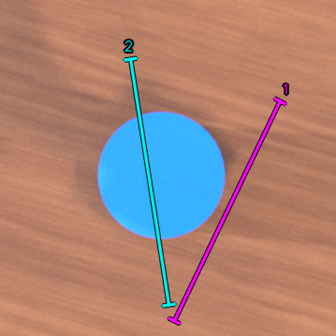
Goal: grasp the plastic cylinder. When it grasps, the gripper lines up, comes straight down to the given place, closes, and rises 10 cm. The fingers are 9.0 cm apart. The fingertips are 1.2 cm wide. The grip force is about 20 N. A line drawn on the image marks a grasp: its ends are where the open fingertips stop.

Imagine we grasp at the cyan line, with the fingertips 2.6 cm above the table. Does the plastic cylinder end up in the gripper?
Yes.
